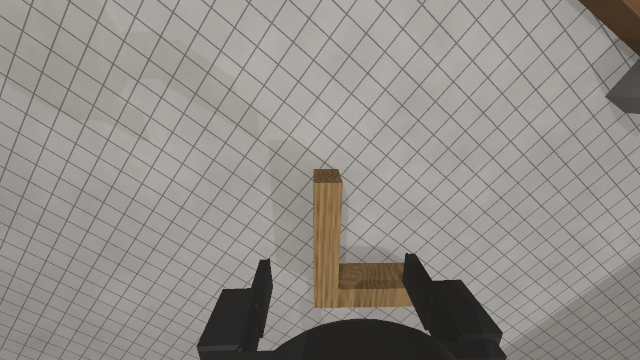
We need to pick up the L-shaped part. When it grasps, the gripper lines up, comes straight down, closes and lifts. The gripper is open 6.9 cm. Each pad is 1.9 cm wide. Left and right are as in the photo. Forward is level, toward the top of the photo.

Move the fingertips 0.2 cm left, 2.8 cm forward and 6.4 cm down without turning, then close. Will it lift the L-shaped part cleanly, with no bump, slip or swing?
Yes.
